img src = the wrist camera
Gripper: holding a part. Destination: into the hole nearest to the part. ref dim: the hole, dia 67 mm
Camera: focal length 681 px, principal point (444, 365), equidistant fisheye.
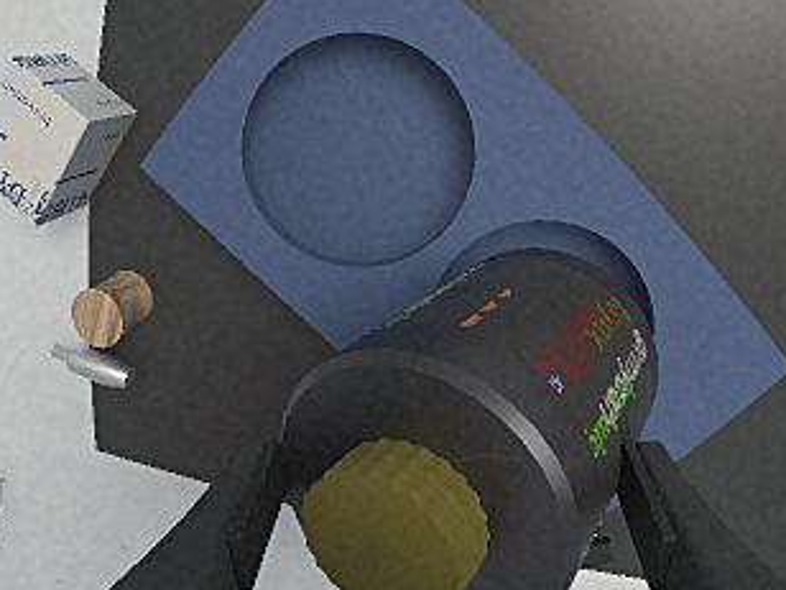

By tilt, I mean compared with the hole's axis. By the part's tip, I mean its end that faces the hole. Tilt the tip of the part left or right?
Left
